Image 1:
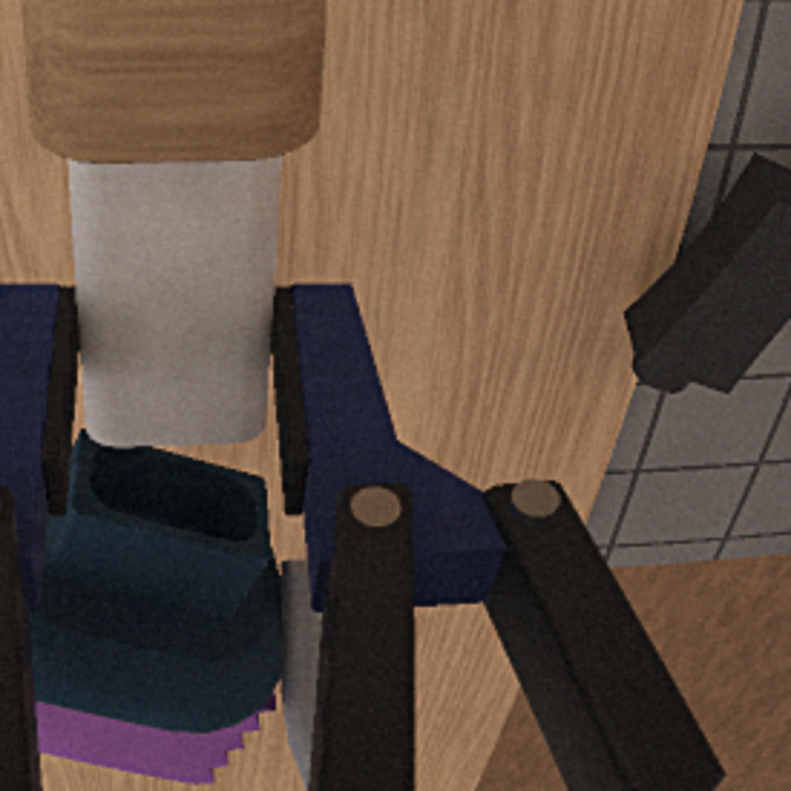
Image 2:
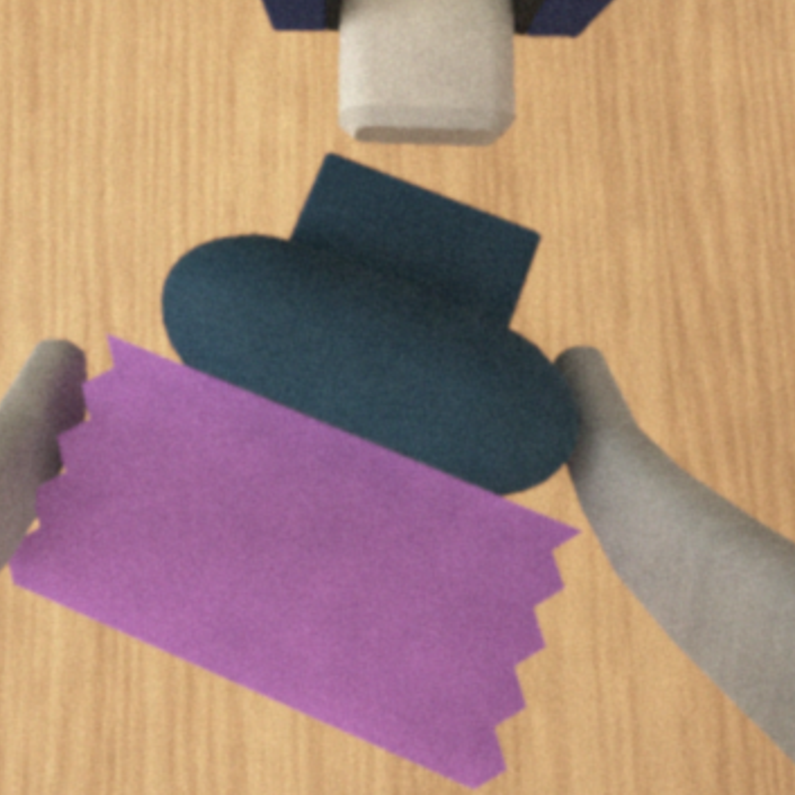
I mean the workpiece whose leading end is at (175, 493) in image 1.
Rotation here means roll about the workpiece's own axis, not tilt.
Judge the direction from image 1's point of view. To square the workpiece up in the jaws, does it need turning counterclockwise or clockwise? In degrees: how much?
0.5° clockwise
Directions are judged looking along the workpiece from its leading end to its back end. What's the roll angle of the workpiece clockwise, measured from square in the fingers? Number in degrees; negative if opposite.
-0.5
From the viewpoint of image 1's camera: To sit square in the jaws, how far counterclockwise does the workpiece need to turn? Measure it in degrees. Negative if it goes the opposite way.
-0.5
